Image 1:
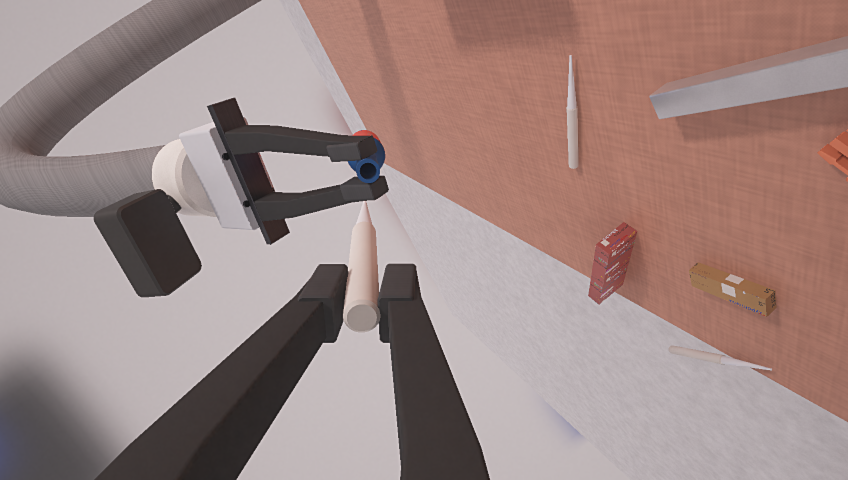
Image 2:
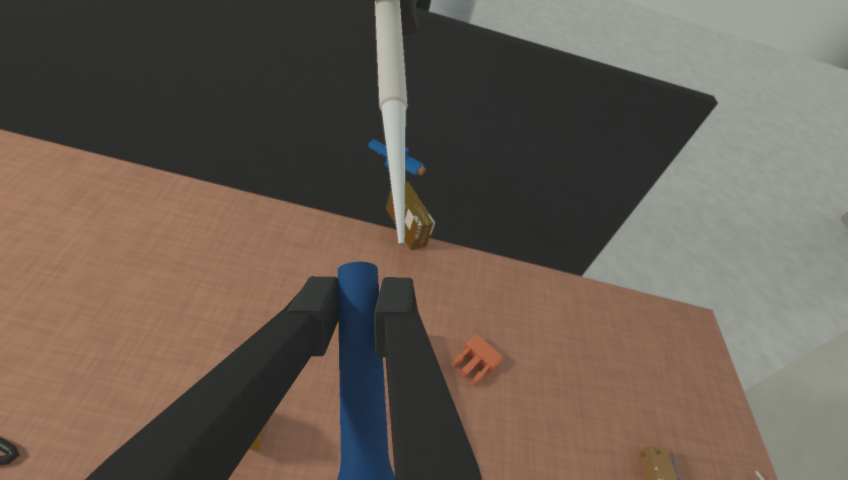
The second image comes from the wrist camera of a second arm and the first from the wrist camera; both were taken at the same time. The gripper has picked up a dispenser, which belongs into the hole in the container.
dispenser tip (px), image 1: (364, 202)
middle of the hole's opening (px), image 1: (368, 171)
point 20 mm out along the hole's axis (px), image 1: (368, 177)
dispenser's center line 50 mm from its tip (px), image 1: (364, 230)
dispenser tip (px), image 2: (401, 243)
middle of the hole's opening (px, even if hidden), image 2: (357, 269)
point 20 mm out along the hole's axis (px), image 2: (355, 214)
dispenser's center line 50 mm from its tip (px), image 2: (394, 114)
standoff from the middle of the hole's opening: 4.7 mm
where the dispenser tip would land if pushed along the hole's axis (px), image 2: (402, 257)
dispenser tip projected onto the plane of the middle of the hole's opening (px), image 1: (364, 200)
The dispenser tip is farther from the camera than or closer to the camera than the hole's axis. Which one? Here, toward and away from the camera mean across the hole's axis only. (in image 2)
closer
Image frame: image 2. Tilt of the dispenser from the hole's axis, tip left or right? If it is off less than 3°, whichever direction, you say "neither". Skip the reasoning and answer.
neither
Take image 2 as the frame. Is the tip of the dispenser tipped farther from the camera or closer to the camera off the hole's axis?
farther
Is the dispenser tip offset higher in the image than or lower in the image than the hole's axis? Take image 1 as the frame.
lower
